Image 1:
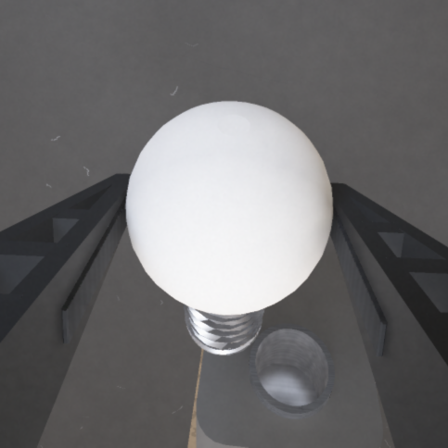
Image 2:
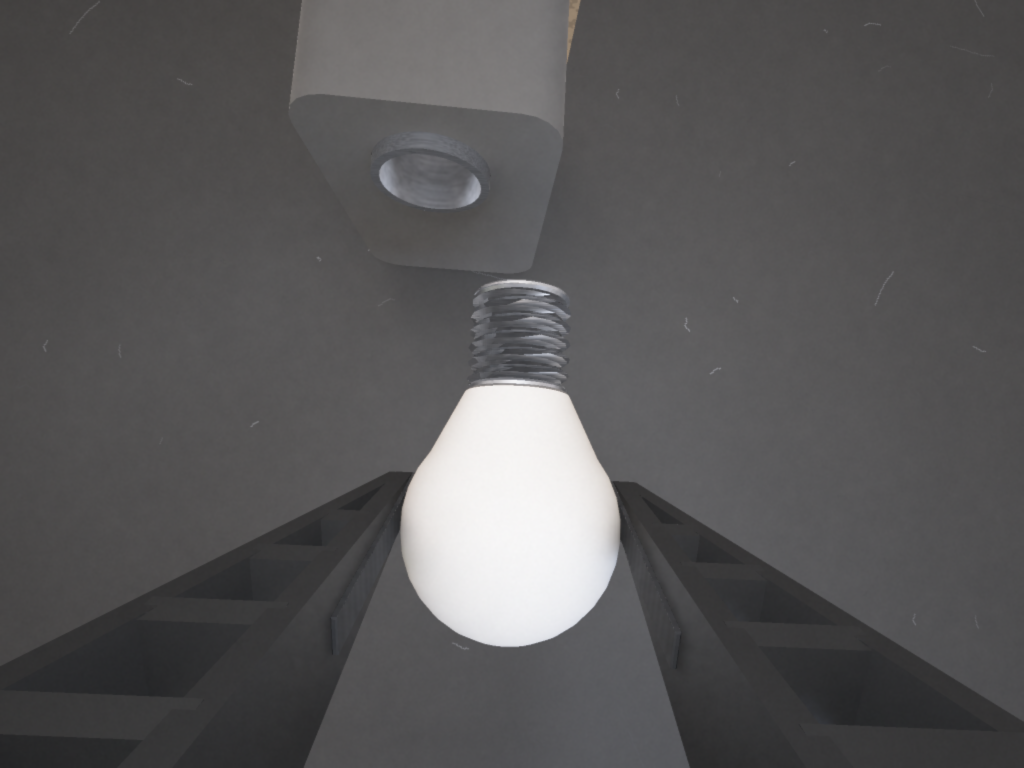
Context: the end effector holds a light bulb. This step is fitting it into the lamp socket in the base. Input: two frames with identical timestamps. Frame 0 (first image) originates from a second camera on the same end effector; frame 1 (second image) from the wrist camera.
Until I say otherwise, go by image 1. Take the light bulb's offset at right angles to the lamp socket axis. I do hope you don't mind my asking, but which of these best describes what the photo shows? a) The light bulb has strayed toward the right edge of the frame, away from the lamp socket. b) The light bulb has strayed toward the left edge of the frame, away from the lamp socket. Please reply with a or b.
b
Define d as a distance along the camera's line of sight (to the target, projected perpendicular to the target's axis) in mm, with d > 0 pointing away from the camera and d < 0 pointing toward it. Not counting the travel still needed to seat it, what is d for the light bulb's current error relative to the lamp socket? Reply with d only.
-3.2
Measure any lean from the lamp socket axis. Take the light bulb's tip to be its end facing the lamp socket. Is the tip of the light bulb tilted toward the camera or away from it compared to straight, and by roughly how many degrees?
Away from the camera, 4°
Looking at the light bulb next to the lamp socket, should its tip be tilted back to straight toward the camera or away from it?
Its tip should be tilted back toward the camera.
